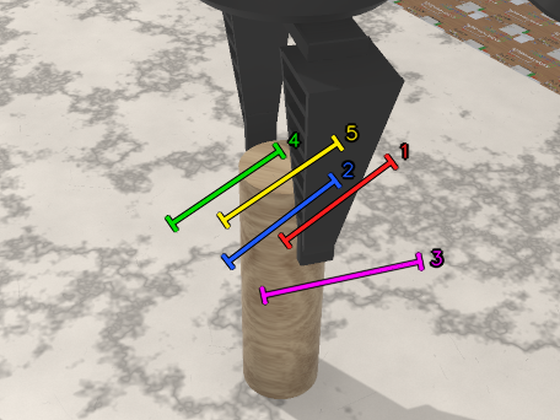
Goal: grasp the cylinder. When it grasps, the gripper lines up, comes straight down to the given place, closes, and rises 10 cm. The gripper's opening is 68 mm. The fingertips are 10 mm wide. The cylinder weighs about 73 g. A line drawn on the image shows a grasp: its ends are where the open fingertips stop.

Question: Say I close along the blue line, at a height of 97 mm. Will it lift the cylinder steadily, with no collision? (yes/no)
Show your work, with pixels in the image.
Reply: Open fingertips: (228, 261) and (334, 180)
Way in: clear.
The fingers overlap it by 22 mm from their tips.
Width at the pads: 36 mm
Once gripped, the pads press on it head-on.
Weight: about 73 g
Center of mass: (282, 279), 3 mm horizontally from the middle of where it's gripped
The pads can hold that.
Answer: yes
